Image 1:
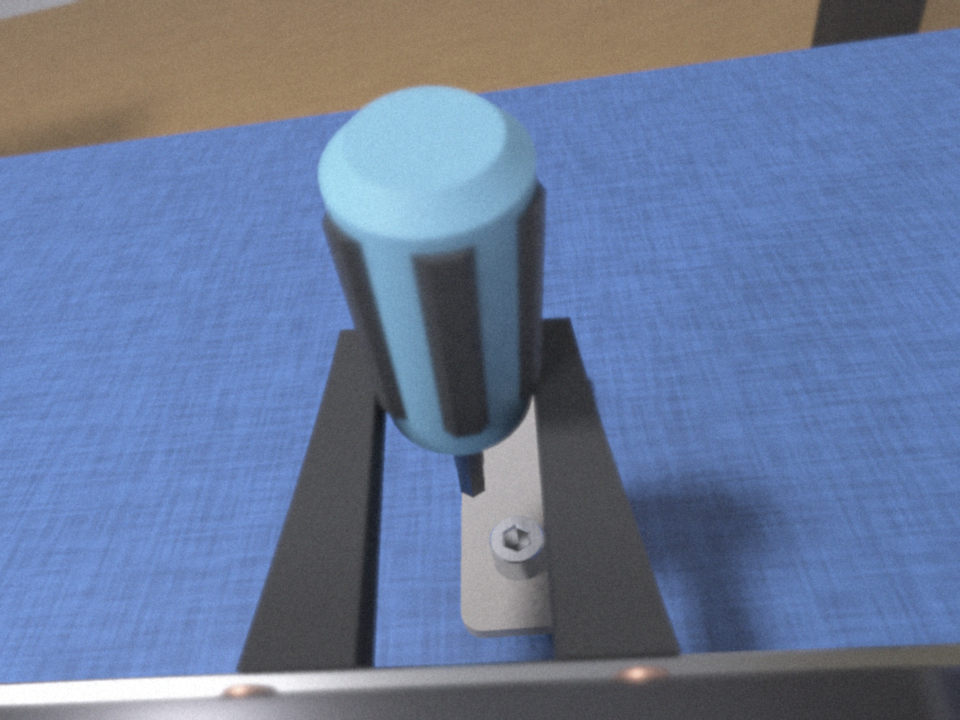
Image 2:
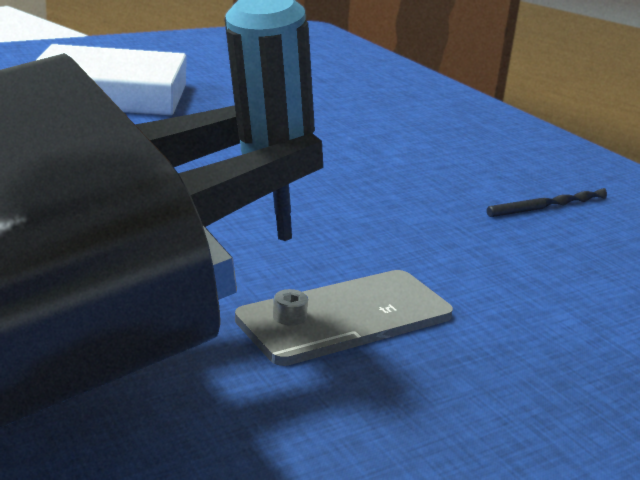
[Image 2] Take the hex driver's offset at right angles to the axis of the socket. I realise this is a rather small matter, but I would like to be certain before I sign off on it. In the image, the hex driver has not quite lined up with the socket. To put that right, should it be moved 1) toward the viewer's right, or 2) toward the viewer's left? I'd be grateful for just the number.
1
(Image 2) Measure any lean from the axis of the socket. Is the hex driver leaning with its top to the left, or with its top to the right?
Top to the left
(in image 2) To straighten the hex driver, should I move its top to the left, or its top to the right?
Top to the right
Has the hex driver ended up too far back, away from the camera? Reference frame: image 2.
Yes
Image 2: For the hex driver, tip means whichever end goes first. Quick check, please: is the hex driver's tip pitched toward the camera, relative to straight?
No
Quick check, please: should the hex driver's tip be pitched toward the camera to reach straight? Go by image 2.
Yes
